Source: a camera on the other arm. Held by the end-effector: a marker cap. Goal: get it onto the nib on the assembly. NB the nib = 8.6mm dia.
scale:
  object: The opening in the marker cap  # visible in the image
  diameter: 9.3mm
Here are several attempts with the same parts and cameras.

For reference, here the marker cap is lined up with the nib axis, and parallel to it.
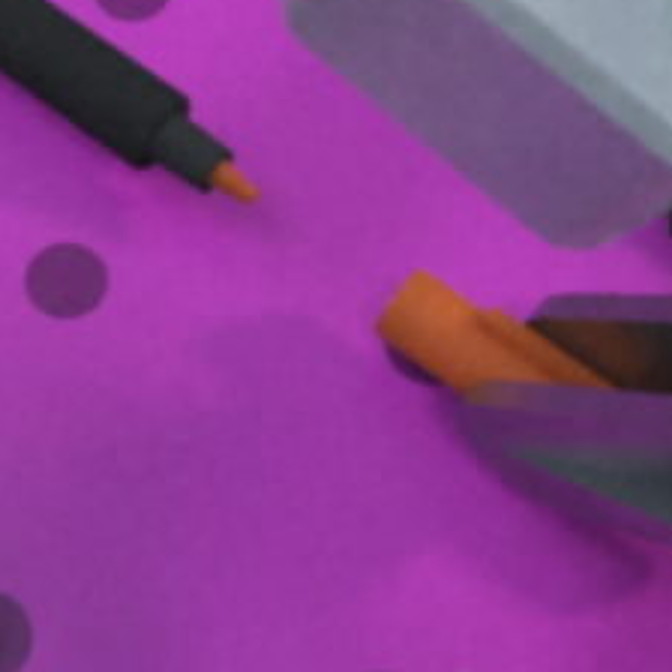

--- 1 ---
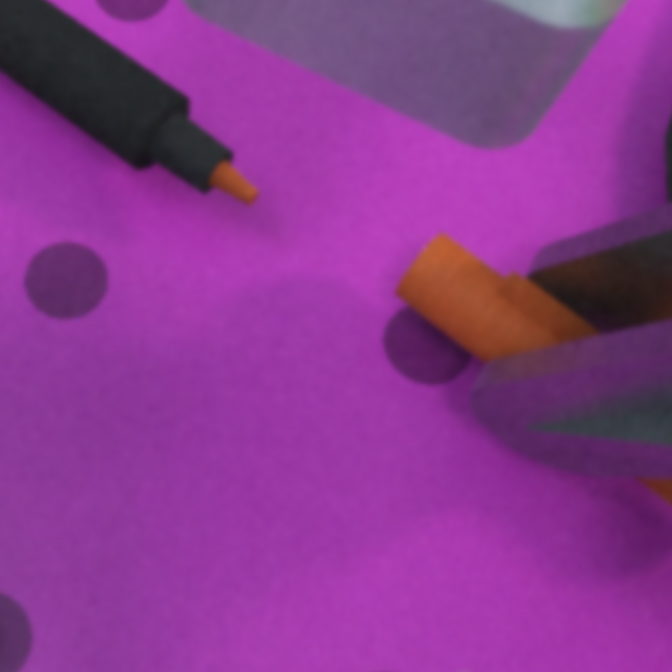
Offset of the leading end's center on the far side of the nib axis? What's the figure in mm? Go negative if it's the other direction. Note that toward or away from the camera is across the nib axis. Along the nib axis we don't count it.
3.0
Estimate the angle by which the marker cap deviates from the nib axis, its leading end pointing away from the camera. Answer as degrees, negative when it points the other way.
-1
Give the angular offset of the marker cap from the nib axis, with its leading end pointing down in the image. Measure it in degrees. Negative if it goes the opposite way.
-2
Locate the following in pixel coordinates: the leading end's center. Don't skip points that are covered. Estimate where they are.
(418, 262)

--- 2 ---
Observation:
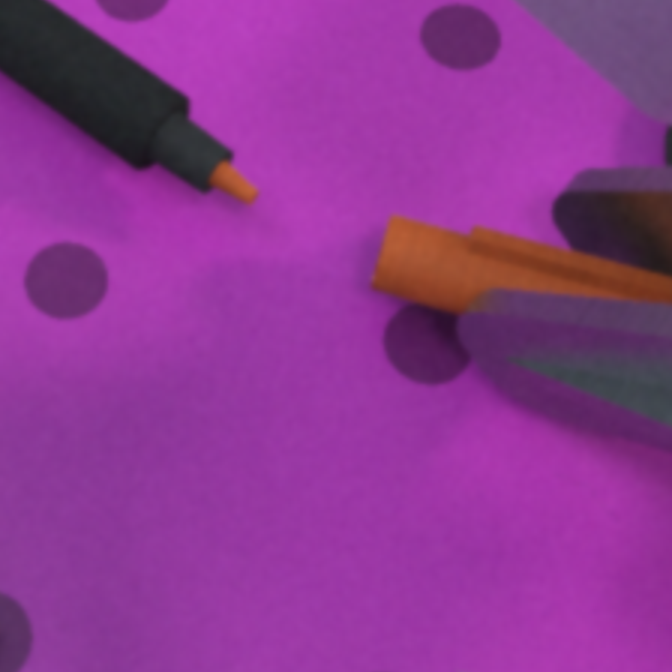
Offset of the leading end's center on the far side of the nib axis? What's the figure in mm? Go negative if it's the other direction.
1.7
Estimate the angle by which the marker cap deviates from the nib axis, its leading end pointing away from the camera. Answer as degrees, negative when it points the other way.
-10
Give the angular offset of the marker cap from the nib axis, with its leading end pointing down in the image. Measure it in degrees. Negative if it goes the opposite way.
20
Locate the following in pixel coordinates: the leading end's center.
(380, 251)

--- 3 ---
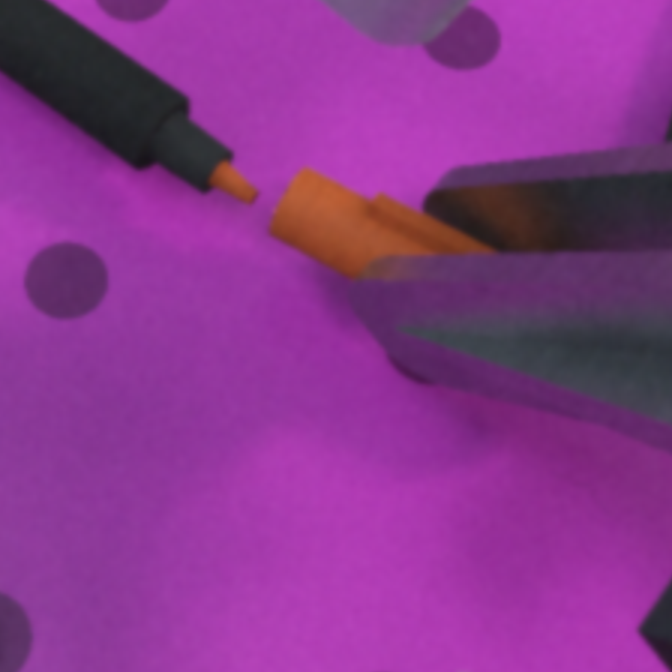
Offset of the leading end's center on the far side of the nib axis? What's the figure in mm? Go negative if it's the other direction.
-4.4
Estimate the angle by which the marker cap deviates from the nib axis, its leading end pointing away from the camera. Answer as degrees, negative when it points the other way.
-3
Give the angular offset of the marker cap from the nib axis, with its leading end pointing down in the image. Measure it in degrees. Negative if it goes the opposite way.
7
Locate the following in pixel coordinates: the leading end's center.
(286, 200)

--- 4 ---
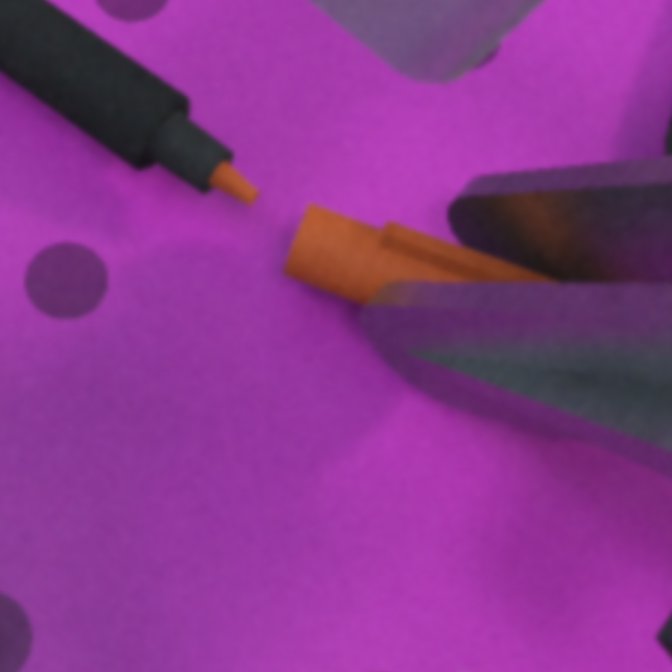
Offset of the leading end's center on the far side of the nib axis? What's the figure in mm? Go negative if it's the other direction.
1.0
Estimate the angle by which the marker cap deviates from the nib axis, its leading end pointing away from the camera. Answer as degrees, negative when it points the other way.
-10
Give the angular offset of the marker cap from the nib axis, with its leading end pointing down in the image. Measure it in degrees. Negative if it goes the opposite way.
15
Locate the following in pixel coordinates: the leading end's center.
(295, 237)

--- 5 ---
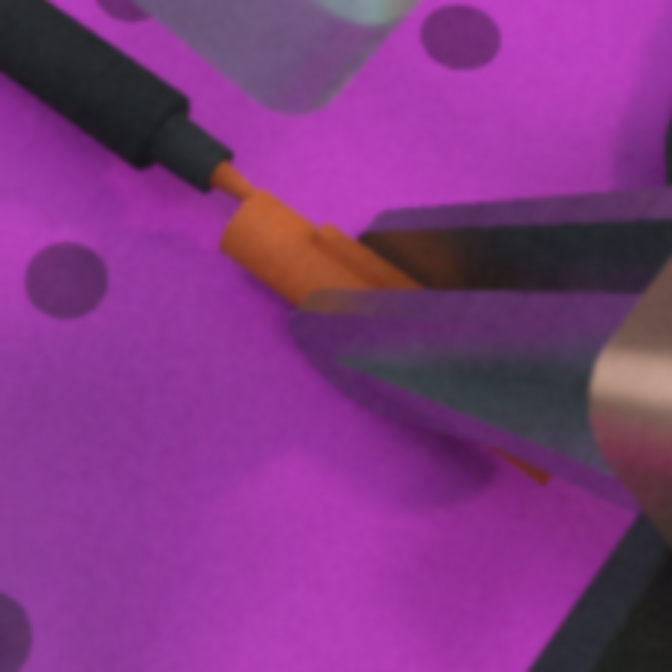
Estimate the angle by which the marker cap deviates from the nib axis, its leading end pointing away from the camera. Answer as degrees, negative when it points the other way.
0
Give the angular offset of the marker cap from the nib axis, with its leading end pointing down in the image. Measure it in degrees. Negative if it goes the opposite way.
0
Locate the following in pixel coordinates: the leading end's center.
(241, 219)

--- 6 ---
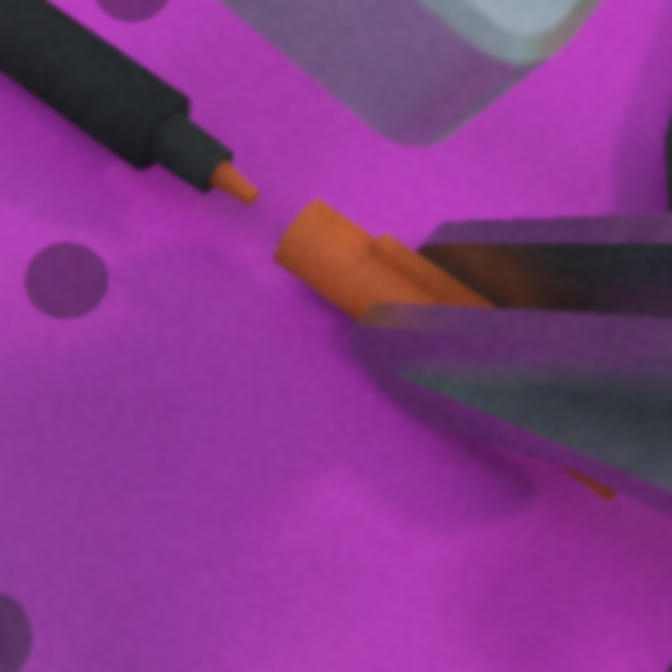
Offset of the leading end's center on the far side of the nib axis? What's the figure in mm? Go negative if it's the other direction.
0.1
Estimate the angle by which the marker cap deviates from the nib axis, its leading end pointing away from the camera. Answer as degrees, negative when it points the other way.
0
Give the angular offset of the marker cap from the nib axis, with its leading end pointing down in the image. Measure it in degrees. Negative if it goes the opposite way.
0
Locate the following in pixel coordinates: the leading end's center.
(295, 229)

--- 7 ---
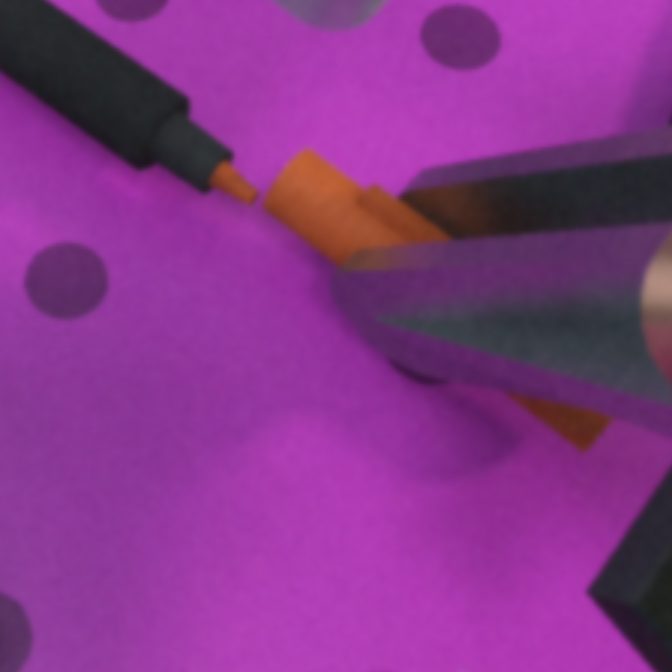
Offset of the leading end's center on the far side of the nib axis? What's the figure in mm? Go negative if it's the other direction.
0.0
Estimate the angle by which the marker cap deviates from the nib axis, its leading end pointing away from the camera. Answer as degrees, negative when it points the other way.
-2
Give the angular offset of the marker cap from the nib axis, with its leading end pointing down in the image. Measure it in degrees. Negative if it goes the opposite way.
-2
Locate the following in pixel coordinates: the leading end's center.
(284, 177)
